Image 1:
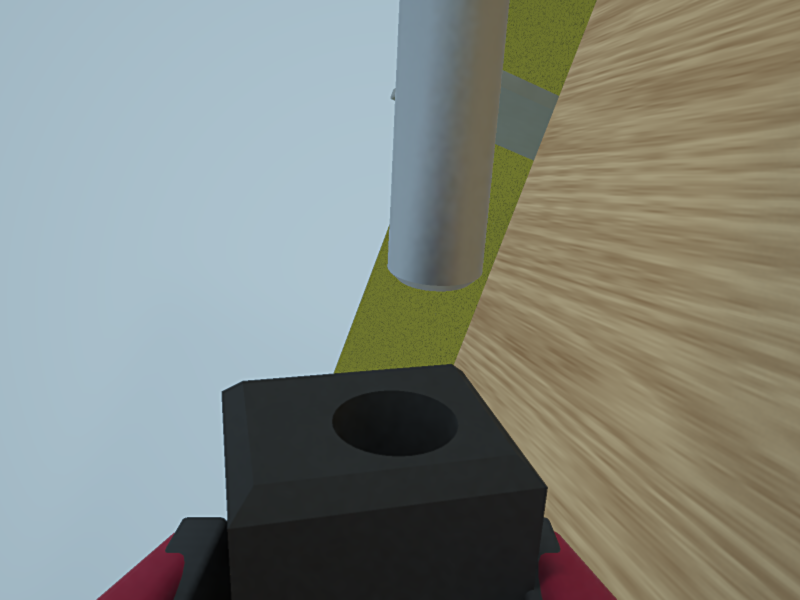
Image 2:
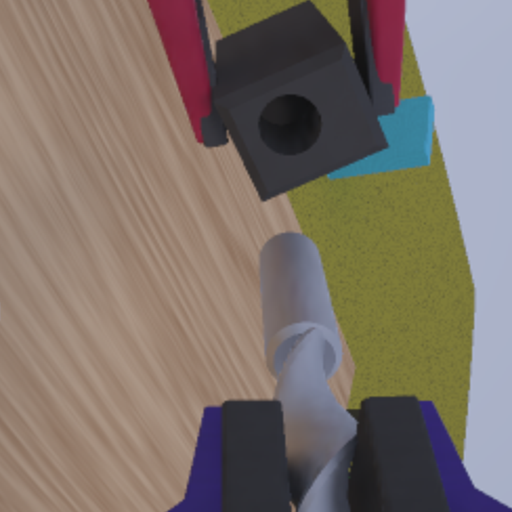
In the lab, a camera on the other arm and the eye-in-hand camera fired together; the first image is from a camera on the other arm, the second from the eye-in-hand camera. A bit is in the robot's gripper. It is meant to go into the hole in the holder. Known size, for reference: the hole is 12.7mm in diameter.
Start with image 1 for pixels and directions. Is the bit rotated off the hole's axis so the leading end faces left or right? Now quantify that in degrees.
1° left

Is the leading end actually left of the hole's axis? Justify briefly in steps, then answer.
Leading end at [434, 277], hole at [395, 420]
Gap along the axis ≈ 6.6 mm
Pushed straight in, it lands at [431, 323]
Its miss has a component of 30.3 px right
Scale that way ≈ 8.54 px/mm
Offset = 30.3 / 8.54 = 3.5 mm
Answer: No

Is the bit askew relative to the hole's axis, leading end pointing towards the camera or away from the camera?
Away

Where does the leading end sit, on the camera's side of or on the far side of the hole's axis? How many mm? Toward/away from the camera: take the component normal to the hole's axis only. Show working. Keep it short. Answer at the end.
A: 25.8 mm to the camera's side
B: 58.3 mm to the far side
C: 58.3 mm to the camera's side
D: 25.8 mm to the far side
Image 1: leading end at [434, 277], hole at [395, 420]
Image 2: leading end at [288, 257], hole at [290, 125]
Let g be the gap along the axis, d the offset away from image 1's camera, and s the offset to the right in image 1
s ≈ 3.6 mm
In image 1 it looks 18.7 mm out along the axis: 0.86 g + 0.51 d - 0.01 s = 18.7
In image 2 it looks 25.6 mm out along the axis: 0.29 g + 0.94 d - 0.15 s = 25.6
Solving: g = 6.5 mm, d = 25.8 mm
Answer: D
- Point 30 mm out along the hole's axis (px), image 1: [408, 113]
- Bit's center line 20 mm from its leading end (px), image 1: [445, 121]
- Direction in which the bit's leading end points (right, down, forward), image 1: [-0.05, 0.92, 0.39]
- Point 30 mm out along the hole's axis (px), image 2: [305, 177]
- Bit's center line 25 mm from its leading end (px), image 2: [297, 316]
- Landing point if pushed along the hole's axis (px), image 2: [286, 244]

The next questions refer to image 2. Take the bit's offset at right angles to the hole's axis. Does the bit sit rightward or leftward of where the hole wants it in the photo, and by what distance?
Leftward, 6.0 mm

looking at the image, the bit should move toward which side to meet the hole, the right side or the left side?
the right side
